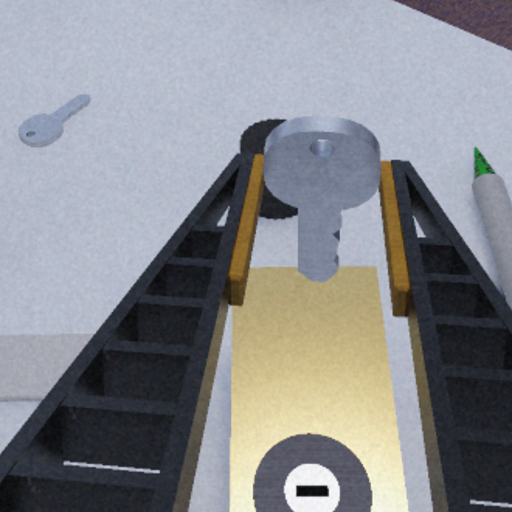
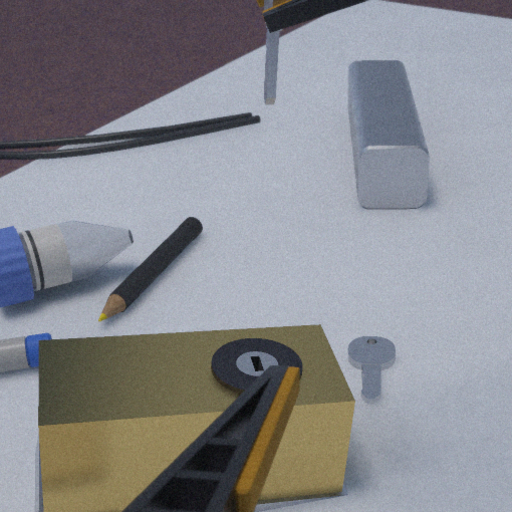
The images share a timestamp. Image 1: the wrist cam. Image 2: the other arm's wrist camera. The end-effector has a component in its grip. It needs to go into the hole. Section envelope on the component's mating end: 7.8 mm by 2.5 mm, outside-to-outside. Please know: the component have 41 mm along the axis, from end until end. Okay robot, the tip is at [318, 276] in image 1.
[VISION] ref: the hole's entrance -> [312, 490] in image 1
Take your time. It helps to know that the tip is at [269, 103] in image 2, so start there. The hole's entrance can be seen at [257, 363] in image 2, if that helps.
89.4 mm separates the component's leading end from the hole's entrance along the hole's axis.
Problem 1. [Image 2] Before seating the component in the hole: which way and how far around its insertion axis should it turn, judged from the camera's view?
counterclockwise 5°
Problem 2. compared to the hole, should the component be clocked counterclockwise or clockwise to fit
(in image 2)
counterclockwise
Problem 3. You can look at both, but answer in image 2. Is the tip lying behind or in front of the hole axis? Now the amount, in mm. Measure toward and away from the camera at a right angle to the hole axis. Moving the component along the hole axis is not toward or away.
In front, 0.5 mm
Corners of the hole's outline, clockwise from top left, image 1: [295, 484], [328, 484], [329, 497], [295, 496]
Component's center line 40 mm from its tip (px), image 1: [322, 126]
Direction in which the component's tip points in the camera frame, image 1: [0.07, 0.76, 0.65]
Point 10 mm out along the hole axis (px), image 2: [259, 338]
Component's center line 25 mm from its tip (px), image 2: [273, 13]
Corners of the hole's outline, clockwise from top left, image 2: [250, 356], [259, 356], [264, 370], [255, 371]
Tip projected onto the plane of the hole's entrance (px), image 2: [249, 364]
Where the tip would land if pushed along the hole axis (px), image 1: [311, 480]
